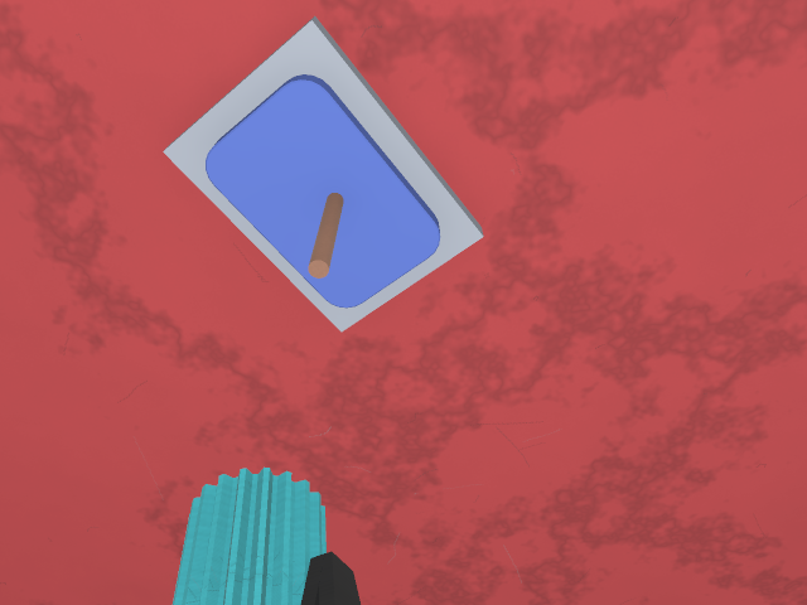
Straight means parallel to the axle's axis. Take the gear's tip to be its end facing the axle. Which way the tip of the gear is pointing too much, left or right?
It points too much to the left.
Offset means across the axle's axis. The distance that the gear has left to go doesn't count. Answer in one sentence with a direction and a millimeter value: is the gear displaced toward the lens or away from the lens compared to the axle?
It is displaced 6.0 mm toward the lens.
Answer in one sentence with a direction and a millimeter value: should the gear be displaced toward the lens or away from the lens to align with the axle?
It should be displaced 6.0 mm away from the lens.
